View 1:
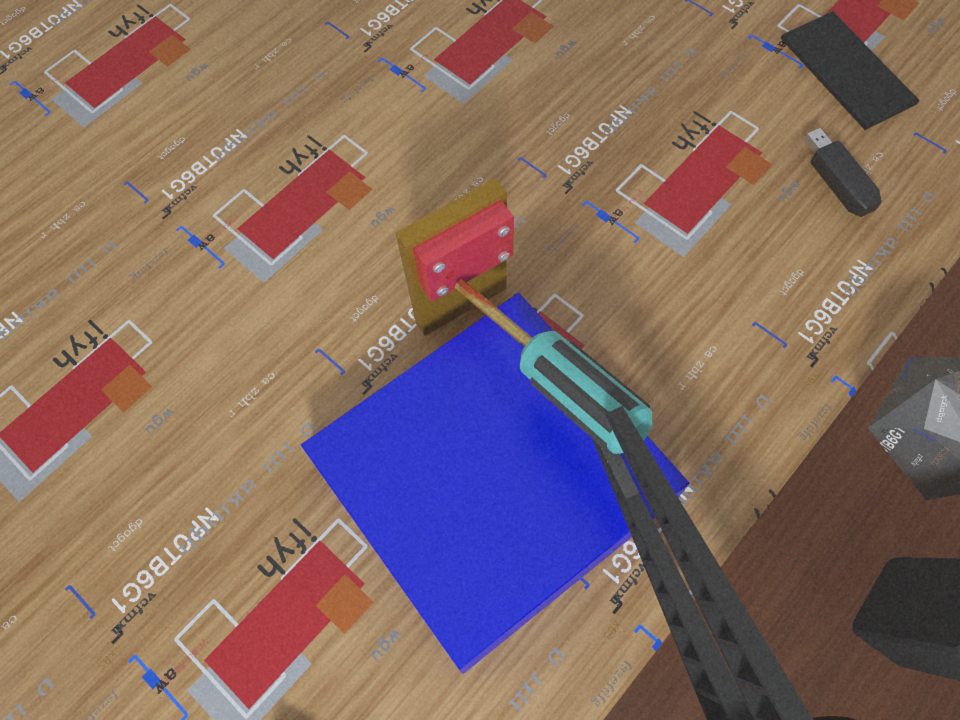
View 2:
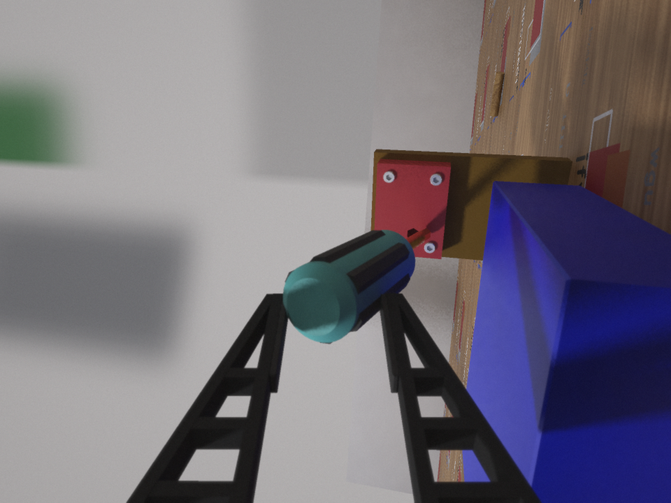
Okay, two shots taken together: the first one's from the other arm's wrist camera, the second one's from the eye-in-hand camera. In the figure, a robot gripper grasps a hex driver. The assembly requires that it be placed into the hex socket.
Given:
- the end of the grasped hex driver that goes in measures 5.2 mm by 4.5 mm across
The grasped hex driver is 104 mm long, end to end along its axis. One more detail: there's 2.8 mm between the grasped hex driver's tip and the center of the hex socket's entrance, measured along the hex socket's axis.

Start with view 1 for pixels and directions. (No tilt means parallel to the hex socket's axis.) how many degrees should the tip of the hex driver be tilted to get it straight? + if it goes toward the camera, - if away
+12°

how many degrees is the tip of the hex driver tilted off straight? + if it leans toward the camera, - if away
-12°

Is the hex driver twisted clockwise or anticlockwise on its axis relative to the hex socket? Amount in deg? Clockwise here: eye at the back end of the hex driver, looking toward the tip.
0°

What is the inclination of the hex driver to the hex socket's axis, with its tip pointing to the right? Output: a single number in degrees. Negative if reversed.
-11

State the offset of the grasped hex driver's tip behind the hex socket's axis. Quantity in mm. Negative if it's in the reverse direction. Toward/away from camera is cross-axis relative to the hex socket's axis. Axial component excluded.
5.9

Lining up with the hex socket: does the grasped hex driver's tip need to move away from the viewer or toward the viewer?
toward
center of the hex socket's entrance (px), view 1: (451, 274)
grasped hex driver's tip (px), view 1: (459, 283)
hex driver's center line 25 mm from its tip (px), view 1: (496, 315)
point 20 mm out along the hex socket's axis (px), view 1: (476, 310)
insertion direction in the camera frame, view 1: [-0.53, -0.77, 0.35]
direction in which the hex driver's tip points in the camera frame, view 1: [-0.62, -0.57, 0.53]
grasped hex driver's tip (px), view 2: (425, 233)
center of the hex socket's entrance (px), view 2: (413, 234)
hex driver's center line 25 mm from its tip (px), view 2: (408, 244)
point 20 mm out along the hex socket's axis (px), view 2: (410, 250)
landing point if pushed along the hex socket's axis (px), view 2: (426, 231)
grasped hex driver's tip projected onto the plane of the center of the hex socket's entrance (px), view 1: (455, 278)

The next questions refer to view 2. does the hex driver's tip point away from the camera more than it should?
yes

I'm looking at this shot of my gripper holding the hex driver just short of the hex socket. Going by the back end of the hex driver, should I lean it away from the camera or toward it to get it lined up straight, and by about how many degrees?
Away from the camera, 8°

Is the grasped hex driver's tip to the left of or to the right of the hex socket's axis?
right
